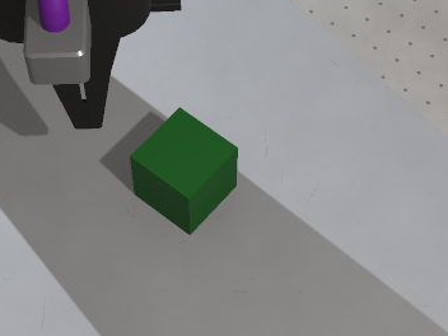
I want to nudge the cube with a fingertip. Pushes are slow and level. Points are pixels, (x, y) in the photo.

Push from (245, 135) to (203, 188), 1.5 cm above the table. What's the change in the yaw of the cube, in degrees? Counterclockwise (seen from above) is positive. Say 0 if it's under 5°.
-19

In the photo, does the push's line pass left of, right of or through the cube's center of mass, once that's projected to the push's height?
Right of it

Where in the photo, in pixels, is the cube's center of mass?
(184, 171)

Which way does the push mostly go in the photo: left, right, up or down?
down
